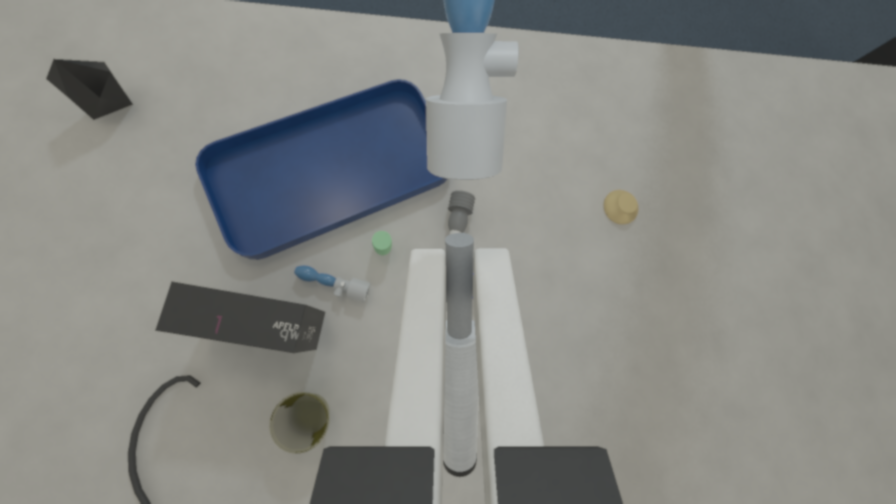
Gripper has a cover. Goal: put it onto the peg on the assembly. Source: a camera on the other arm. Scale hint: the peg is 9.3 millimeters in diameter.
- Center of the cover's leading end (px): (464, 168)
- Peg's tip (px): (459, 239)
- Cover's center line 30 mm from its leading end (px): (467, 42)
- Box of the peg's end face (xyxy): [445, 232, 473, 246]
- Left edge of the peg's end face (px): (445, 239)
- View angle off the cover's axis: 74°
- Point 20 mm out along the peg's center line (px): (459, 181)
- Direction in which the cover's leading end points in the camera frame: [0.00, 0.88, 0.47]
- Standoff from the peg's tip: 26.9 mm
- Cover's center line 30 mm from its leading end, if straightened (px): (465, 42)
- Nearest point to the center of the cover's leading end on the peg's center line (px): (459, 158)
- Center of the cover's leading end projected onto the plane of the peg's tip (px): (464, 253)
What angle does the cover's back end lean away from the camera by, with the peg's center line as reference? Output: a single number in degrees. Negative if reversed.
3
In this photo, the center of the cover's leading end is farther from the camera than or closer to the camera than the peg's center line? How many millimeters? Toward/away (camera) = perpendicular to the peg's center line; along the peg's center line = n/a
Closer, 8.6 mm
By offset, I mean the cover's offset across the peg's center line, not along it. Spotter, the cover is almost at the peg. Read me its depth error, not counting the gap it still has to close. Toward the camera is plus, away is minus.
+8.6 mm
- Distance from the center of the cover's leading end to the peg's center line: 8.7 mm
